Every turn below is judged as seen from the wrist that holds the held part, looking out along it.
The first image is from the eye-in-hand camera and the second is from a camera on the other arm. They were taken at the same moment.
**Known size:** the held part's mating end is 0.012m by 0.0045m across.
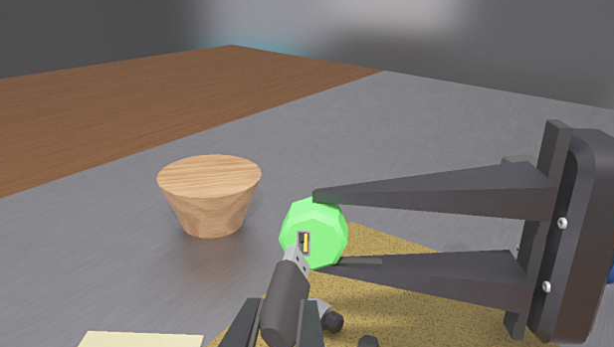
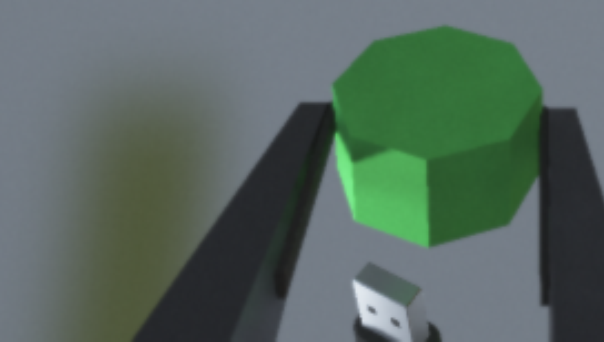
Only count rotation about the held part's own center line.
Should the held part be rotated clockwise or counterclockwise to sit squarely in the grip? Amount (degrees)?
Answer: 31° clockwise
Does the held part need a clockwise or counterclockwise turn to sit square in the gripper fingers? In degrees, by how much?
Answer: 31° clockwise
